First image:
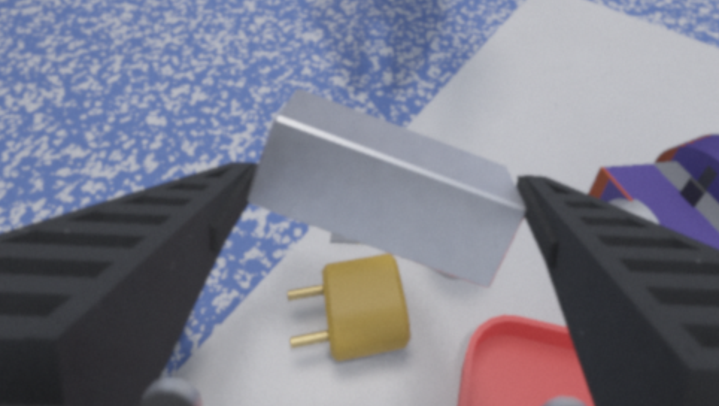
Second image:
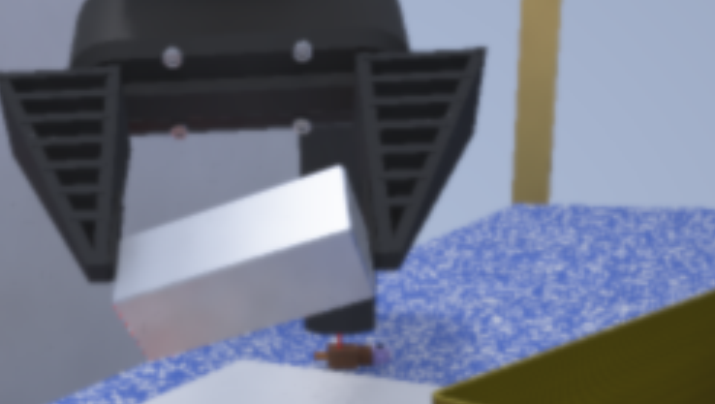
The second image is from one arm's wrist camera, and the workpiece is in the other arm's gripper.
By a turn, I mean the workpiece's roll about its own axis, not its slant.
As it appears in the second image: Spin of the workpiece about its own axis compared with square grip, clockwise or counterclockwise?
counterclockwise
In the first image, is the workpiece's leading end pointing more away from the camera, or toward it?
away
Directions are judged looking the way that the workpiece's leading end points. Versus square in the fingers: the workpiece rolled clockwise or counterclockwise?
clockwise
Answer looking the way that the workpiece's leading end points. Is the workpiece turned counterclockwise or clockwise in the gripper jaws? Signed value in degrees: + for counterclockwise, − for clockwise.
-19
